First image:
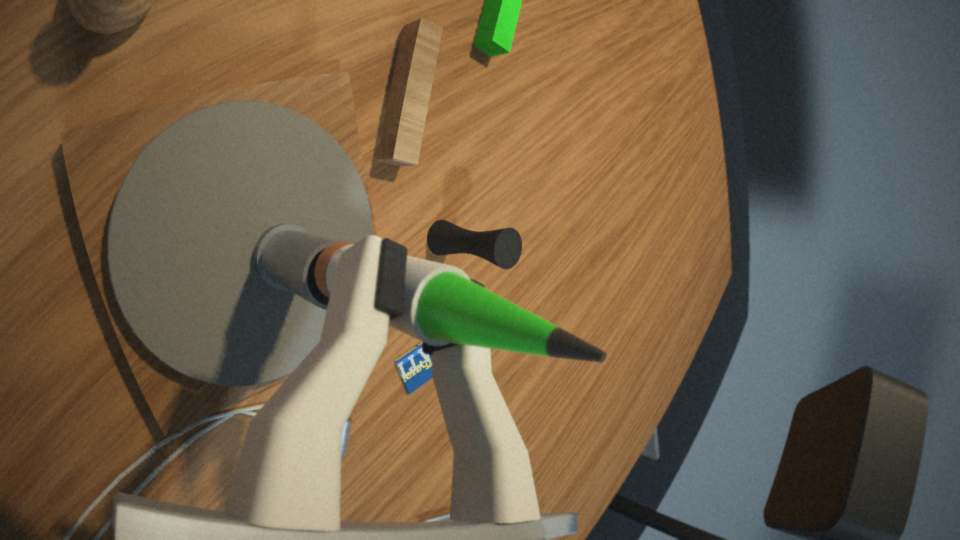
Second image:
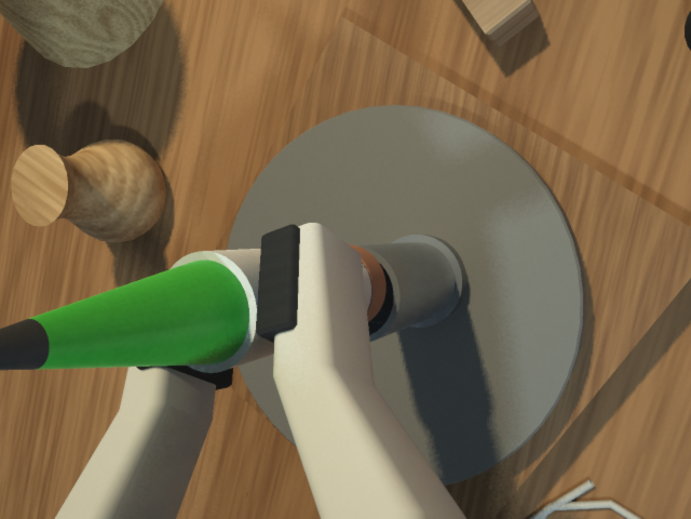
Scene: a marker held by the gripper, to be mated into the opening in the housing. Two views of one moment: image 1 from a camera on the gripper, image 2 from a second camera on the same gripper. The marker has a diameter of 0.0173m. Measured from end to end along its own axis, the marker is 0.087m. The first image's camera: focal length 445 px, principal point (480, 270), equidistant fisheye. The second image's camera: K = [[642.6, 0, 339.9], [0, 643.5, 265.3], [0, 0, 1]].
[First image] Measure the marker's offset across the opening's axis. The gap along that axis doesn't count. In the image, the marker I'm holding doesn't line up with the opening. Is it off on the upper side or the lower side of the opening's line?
upper
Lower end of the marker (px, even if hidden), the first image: (339, 270)
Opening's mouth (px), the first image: (335, 276)
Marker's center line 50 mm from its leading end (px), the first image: (449, 307)
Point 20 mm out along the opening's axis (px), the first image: (368, 288)
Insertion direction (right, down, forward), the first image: [-0.70, -0.16, 0.70]
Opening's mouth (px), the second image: (353, 294)
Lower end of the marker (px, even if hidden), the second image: (349, 285)
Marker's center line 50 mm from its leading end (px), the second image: (199, 313)
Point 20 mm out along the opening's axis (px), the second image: (307, 304)
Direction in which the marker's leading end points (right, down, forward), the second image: [0.43, -0.05, 0.90]
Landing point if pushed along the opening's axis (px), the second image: (351, 285)
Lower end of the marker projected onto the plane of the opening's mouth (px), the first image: (338, 269)
